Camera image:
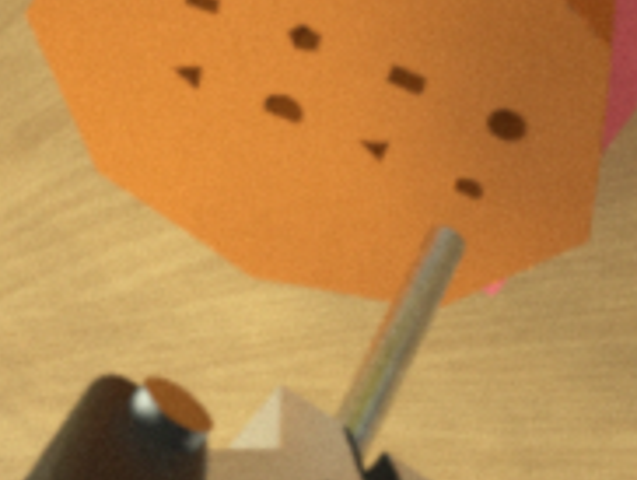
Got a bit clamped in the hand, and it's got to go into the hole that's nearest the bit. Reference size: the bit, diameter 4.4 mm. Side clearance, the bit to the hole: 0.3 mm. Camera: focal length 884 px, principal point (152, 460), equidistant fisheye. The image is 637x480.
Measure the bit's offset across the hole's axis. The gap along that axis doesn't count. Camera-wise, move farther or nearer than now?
Farther
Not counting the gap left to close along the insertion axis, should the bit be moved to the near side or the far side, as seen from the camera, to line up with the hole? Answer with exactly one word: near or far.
far
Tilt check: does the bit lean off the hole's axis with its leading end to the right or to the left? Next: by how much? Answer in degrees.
7° right
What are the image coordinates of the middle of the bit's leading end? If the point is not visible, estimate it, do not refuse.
(447, 237)
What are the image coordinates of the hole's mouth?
(506, 125)
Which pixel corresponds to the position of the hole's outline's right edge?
(527, 131)
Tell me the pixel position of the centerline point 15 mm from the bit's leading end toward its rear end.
(392, 350)
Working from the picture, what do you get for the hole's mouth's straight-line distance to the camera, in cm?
11.1 cm
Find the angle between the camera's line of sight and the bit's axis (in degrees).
54
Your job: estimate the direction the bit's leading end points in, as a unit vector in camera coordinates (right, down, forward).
[0.49, -0.83, 0.25]
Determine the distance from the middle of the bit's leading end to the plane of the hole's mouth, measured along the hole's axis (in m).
0.0224
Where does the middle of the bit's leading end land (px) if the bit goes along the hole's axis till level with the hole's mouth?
(484, 105)
